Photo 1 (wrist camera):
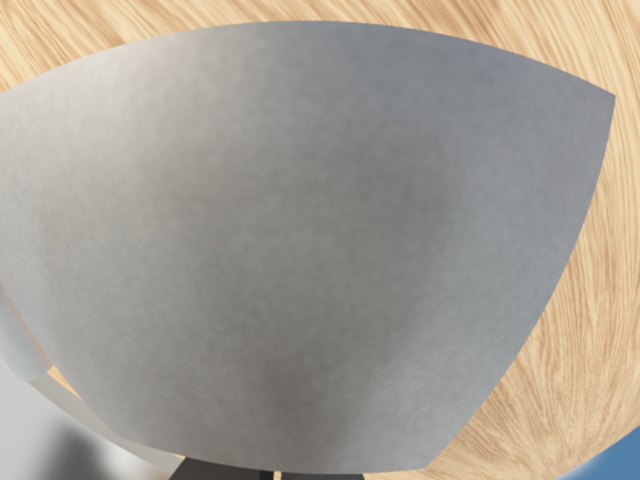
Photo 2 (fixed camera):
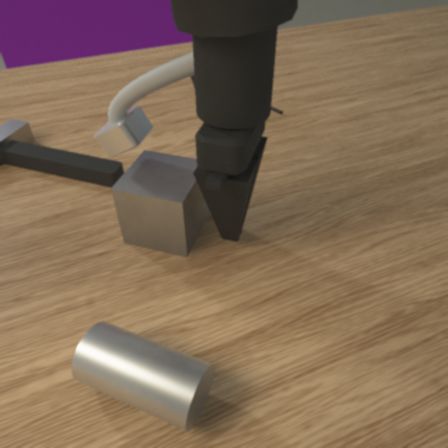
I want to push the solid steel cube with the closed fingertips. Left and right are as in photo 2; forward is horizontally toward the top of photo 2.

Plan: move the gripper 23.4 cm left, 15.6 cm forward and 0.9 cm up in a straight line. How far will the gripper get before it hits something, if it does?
About 1.8 cm
